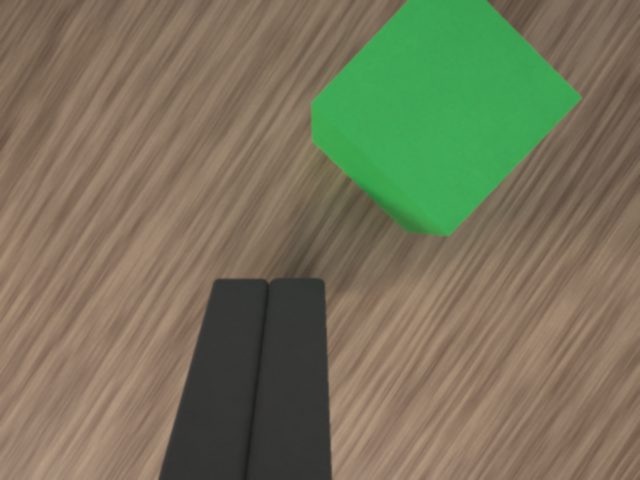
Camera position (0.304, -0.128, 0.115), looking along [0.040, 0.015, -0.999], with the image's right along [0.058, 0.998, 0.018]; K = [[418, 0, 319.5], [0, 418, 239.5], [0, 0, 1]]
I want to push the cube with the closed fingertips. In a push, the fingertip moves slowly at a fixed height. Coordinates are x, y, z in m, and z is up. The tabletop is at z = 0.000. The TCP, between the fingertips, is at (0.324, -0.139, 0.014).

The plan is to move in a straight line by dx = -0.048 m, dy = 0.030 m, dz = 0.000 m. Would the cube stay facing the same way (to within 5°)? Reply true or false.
false

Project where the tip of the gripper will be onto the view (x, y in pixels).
(383, 99)

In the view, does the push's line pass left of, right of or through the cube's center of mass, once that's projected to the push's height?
Left of it

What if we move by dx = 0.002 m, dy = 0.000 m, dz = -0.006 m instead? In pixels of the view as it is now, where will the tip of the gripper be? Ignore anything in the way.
(274, 309)
